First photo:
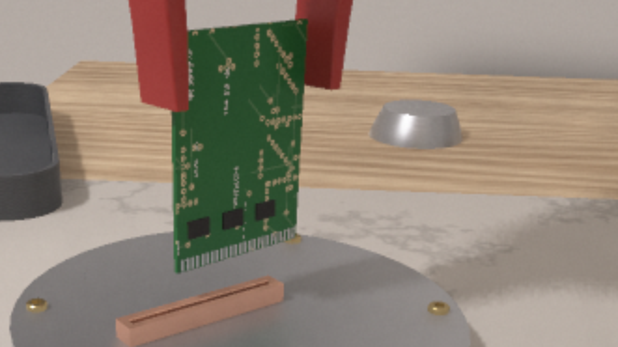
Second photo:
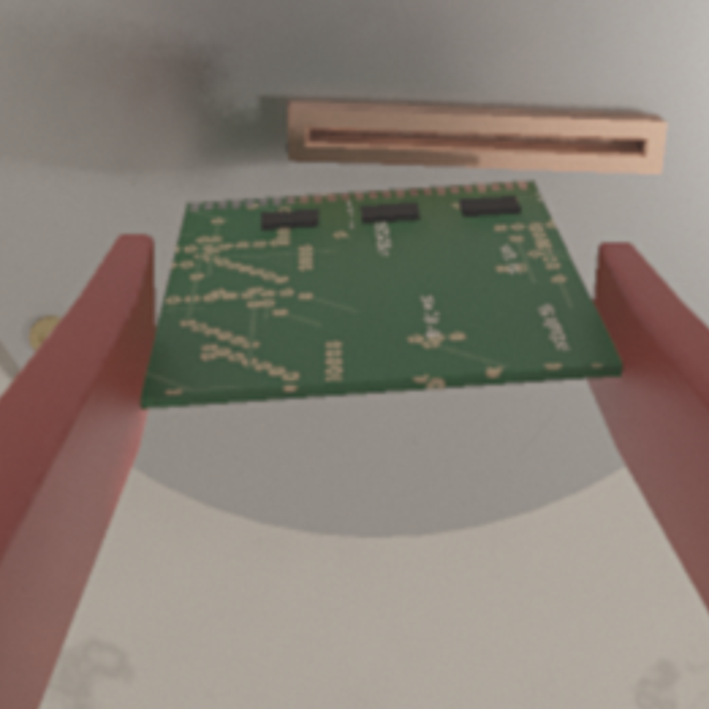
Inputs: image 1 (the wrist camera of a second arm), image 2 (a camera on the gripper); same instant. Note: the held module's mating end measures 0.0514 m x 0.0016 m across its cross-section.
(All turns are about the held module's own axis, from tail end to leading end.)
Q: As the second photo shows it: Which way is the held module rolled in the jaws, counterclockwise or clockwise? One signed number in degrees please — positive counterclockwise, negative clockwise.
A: 5

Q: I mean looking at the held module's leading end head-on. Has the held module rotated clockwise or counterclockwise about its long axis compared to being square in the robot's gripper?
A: clockwise

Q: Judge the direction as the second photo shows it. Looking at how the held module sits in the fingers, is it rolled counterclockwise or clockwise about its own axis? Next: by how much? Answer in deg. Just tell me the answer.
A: counterclockwise, 5°

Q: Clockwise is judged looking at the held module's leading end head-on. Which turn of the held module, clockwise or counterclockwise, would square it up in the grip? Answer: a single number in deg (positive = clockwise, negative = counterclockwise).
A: -5
